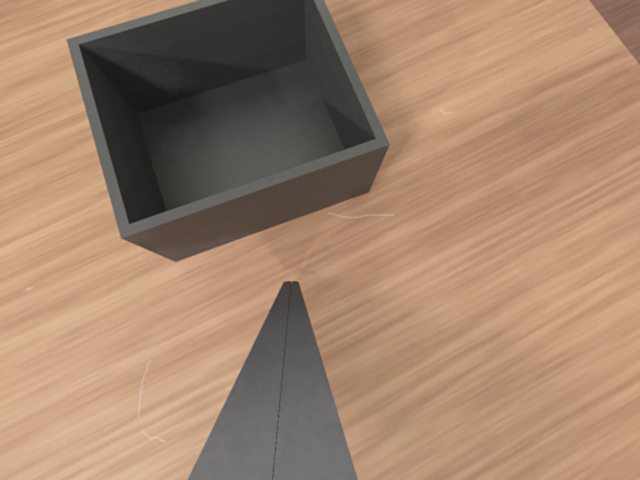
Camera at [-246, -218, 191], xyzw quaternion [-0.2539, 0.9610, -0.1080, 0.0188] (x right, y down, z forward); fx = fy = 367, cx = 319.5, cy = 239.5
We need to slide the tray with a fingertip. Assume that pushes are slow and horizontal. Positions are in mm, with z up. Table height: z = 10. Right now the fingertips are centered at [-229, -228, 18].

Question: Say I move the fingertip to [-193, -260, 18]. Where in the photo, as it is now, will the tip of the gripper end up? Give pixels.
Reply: [262, 192]

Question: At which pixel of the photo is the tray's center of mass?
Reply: [239, 132]

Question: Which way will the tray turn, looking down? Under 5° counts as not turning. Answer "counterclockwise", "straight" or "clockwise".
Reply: straight
